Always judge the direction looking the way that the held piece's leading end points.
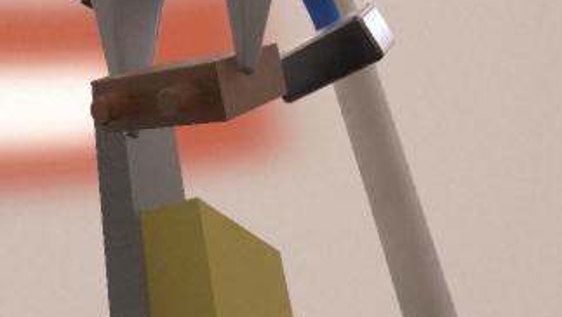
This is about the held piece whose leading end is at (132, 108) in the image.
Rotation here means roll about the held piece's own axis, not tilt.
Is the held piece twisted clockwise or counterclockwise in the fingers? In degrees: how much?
counterclockwise, 18 deg
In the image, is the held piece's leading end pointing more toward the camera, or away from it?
toward
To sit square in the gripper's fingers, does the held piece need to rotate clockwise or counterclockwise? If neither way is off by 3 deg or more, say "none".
clockwise
